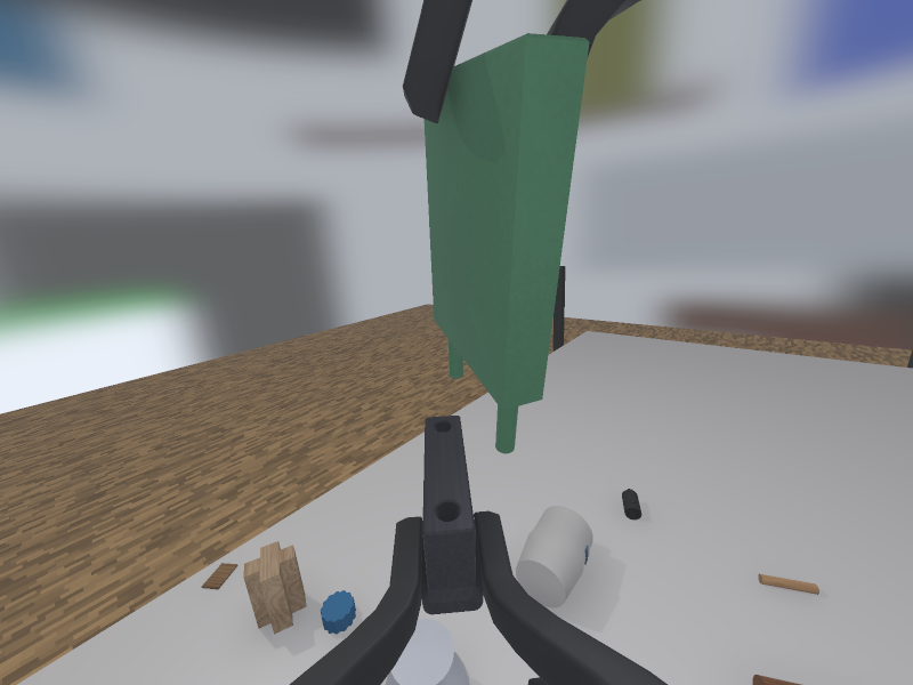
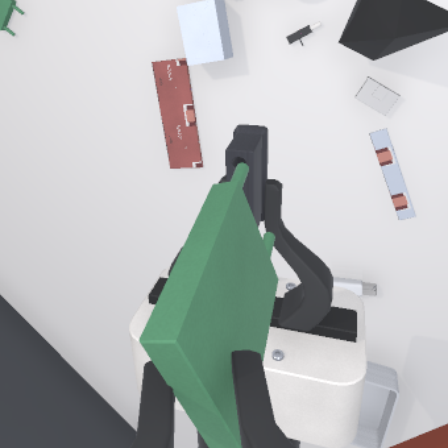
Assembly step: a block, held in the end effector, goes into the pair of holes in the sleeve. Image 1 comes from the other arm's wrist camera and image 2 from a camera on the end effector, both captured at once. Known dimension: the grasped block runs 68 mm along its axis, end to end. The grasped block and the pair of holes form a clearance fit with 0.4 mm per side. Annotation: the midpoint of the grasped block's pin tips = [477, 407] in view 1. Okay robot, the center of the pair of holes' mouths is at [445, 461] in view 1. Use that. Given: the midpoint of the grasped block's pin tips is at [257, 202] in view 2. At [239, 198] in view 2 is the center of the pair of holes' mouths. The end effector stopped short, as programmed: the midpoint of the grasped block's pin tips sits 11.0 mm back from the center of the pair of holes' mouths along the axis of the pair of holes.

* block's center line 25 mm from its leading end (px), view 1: [479, 316]
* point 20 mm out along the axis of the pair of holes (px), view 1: [441, 390]
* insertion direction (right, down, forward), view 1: [0.03, 0.92, 0.39]
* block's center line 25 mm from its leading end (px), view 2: [241, 255]
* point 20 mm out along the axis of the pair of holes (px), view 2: [225, 229]
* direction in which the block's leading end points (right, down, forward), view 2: [0.25, -0.52, 0.82]
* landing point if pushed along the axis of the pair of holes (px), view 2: [262, 187]
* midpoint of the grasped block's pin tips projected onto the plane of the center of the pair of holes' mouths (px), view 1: [477, 443]
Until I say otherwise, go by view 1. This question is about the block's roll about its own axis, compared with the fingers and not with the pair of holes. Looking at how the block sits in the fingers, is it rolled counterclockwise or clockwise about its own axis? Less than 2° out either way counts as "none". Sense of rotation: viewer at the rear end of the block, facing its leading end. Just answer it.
counterclockwise
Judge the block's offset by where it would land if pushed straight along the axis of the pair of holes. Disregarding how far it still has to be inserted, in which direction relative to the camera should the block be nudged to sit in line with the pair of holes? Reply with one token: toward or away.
toward
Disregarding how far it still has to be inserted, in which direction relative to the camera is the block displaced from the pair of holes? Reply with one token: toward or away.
away
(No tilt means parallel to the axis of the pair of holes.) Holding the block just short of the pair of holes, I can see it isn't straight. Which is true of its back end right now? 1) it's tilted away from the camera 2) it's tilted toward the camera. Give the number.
2
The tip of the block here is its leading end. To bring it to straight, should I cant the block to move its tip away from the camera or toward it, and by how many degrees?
Tip toward the camera, 7°
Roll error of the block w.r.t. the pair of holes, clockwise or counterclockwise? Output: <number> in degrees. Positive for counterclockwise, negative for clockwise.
17
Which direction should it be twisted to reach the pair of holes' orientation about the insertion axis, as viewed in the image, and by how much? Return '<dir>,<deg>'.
clockwise,17
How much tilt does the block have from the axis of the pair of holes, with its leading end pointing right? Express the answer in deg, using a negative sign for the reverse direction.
-1
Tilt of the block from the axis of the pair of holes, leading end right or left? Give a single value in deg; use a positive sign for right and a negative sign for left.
-1
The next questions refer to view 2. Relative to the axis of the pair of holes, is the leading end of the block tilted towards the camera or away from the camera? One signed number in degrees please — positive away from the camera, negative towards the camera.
-6
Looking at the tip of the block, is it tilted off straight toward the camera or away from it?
Toward
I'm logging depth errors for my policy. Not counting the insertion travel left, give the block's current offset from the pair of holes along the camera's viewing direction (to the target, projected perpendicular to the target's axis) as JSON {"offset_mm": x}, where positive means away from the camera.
{"offset_mm": -8.6}
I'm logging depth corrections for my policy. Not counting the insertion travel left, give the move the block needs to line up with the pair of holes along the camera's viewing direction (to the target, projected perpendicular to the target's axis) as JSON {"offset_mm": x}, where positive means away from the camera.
{"offset_mm": 8.6}
